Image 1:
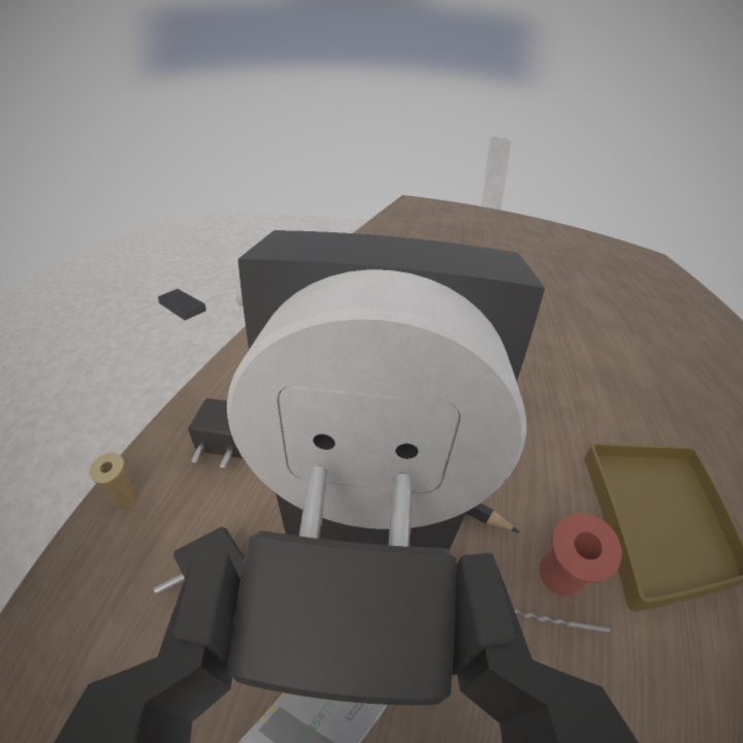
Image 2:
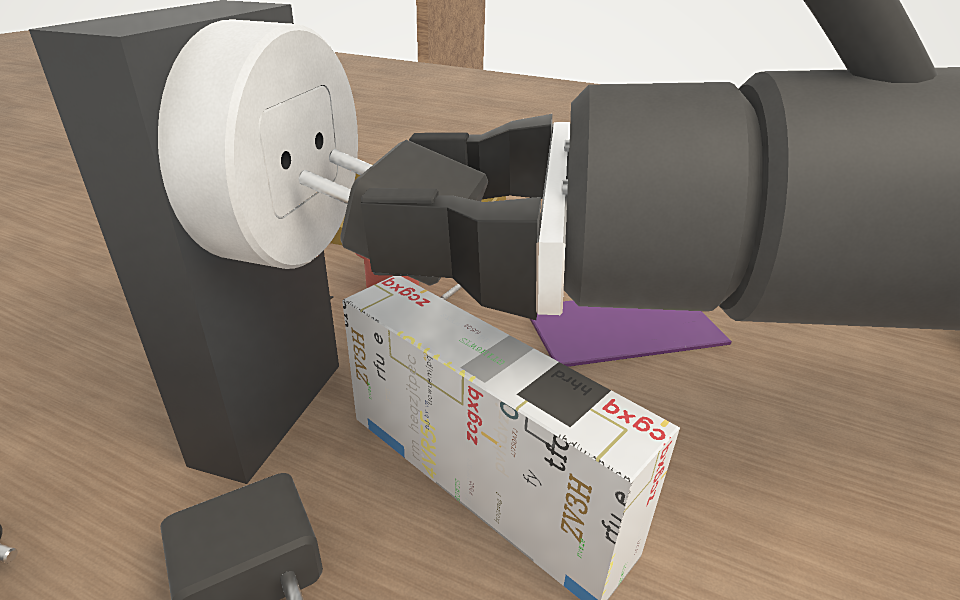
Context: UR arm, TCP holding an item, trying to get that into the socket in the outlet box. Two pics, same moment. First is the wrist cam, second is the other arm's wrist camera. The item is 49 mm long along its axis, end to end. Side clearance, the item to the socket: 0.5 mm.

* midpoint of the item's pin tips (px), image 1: (361, 471)
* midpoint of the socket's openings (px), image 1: (365, 446)
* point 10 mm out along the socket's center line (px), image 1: (359, 481)
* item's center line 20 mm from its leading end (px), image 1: (352, 558)
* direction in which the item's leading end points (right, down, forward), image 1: [0.08, -0.80, 0.60]
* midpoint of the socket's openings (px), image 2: (303, 150)
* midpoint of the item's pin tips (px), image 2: (317, 165)
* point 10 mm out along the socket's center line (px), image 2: (333, 154)
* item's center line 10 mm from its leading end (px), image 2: (347, 178)
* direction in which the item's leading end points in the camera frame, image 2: [-0.91, -0.40, 0.03]
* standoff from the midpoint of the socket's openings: 4.2 mm
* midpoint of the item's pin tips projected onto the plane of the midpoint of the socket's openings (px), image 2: (304, 163)
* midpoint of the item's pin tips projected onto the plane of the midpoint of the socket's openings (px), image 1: (363, 458)

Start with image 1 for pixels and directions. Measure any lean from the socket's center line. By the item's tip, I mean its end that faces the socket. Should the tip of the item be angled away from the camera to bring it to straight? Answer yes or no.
yes

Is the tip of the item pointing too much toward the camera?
Yes

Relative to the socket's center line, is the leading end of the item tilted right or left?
left

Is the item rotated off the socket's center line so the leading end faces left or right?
left

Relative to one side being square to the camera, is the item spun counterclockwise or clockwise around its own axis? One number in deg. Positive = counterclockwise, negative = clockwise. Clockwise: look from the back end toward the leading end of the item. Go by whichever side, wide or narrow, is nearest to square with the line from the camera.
2

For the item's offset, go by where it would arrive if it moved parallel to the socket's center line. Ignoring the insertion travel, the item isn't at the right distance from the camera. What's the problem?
It's too far from the camera.

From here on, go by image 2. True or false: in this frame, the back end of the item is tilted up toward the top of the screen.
False
